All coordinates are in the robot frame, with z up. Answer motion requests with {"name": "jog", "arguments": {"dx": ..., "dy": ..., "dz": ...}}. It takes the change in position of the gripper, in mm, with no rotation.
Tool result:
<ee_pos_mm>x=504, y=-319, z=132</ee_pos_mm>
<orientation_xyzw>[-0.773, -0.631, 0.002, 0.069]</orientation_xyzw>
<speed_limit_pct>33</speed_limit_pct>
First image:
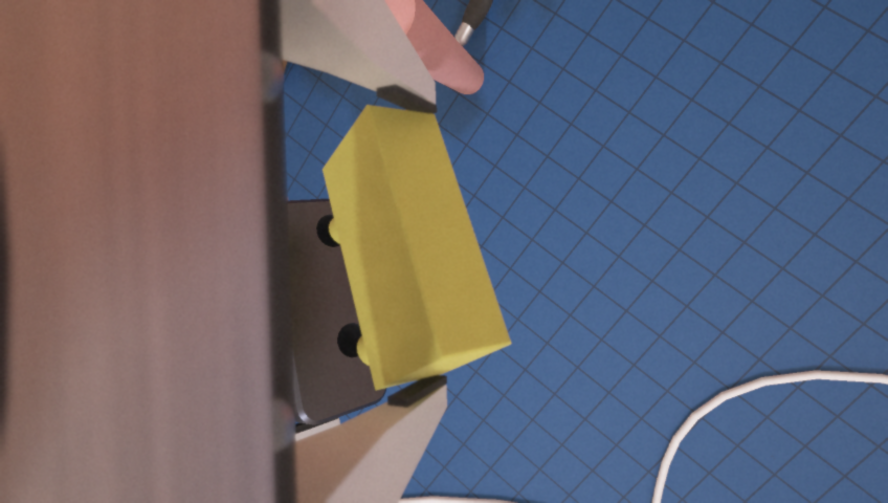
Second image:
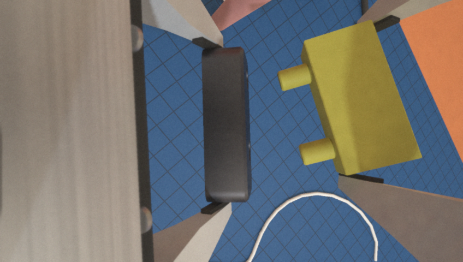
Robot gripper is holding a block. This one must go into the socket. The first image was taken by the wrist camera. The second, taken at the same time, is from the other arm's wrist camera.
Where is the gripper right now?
x=504, y=-319, z=132
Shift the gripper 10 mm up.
{"name": "jog", "arguments": {"dx": 0, "dy": 0, "dz": 10}}
